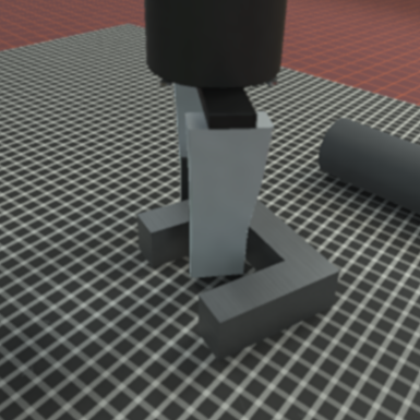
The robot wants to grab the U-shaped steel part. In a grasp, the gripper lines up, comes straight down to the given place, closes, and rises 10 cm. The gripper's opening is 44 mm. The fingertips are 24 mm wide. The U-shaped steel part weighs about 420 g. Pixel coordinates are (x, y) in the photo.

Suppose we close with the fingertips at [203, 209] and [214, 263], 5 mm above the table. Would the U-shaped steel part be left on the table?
No.
